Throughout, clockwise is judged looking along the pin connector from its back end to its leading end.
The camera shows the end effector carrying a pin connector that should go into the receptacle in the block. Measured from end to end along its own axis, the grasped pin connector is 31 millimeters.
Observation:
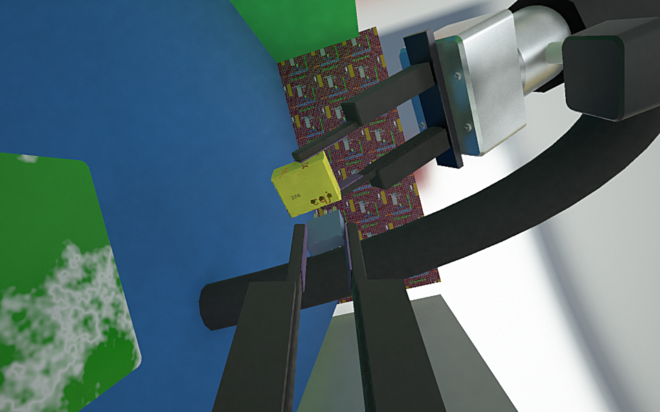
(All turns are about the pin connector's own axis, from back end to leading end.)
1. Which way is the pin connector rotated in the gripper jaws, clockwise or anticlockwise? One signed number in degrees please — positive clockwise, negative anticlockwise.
-21
